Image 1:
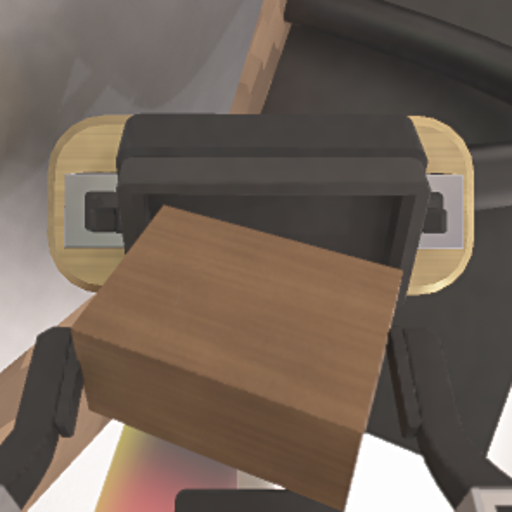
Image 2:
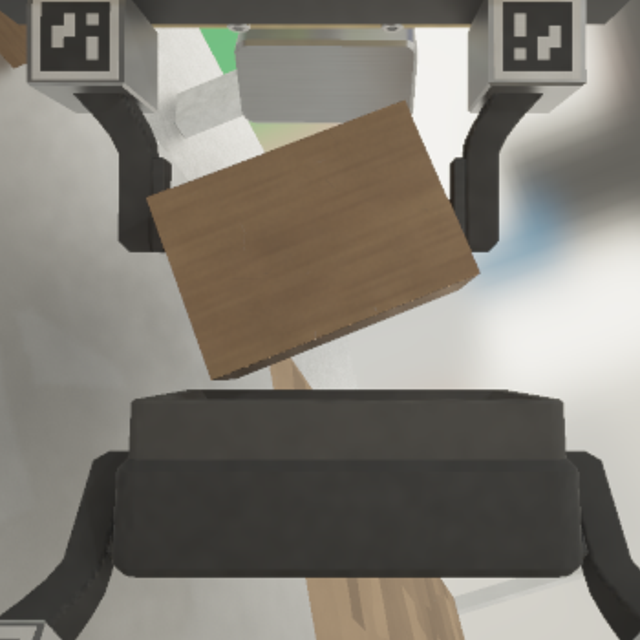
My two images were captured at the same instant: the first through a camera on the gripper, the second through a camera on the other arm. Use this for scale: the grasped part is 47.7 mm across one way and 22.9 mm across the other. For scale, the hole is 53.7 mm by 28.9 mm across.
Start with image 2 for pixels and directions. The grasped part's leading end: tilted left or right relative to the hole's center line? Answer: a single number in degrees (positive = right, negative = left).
22
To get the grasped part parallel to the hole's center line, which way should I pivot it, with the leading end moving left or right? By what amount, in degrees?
Left, 22°
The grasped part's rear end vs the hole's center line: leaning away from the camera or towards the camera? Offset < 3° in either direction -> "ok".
ok
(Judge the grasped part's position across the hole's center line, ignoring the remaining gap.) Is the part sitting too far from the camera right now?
Yes
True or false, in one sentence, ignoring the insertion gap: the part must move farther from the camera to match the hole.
False, it must not move farther from the camera.
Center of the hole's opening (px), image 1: [270, 251]
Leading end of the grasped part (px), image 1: [274, 277]
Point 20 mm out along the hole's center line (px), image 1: [275, 327]
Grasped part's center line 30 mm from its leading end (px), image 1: [214, 404]
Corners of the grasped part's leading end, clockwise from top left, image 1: [163, 204], [403, 270], [385, 351], [170, 283]
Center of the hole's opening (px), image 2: [347, 393]
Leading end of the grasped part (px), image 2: [347, 330]
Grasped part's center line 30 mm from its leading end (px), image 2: [289, 182]
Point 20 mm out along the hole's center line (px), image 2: [347, 278]
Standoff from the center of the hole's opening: 11.0 mm
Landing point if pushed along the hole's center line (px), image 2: [347, 392]
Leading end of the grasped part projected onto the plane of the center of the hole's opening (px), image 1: [271, 238]
